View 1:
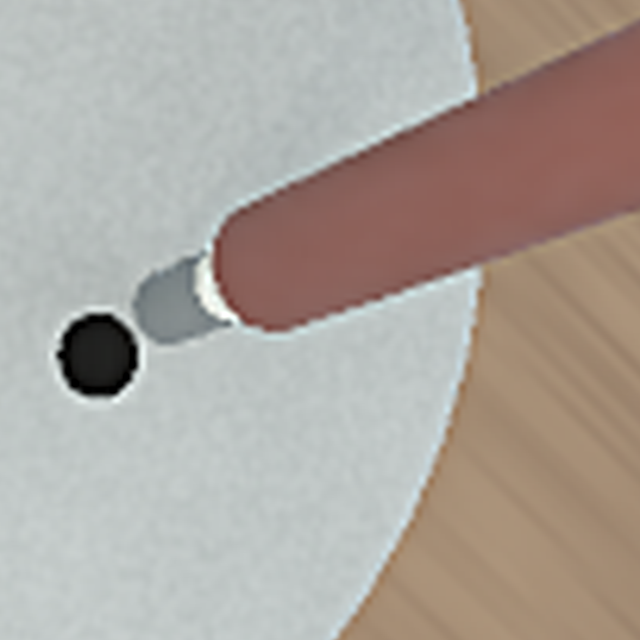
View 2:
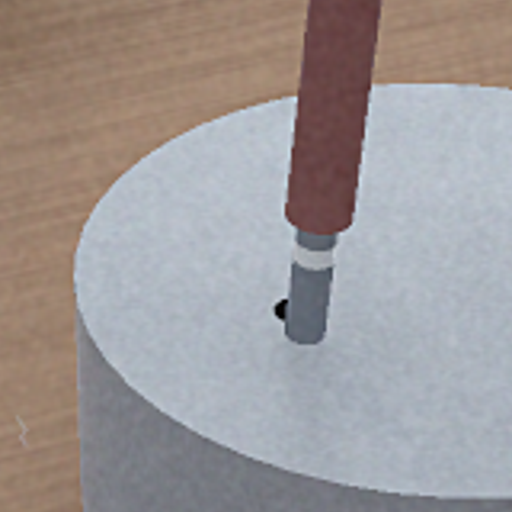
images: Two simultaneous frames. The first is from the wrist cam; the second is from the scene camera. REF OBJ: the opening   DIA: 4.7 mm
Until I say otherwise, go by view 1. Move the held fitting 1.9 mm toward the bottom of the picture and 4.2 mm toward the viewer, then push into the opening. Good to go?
No. Tilt the held fitting's back end 4.6° toward the bottom of the picture, pivoting on its tip. Then make that move, and slide it straight in.

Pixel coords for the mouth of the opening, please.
(98, 355)

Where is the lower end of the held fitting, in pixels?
(166, 308)

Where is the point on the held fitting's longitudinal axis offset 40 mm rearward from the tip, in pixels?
(541, 156)

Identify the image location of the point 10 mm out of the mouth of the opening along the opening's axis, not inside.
(171, 344)

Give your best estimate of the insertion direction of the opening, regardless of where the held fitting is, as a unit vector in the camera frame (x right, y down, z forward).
[-0.48, 0.20, 0.85]

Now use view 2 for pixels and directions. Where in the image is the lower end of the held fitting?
(304, 333)

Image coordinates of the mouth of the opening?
(296, 310)

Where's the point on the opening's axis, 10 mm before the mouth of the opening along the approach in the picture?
(298, 225)

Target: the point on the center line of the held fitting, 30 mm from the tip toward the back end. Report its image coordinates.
(336, 69)

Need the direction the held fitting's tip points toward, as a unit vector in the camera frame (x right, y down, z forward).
[-0.08, 0.80, 0.59]

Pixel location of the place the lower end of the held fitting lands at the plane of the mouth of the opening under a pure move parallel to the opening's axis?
(304, 336)

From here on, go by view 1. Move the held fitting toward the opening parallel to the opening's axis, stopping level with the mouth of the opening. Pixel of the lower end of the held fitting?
(164, 308)
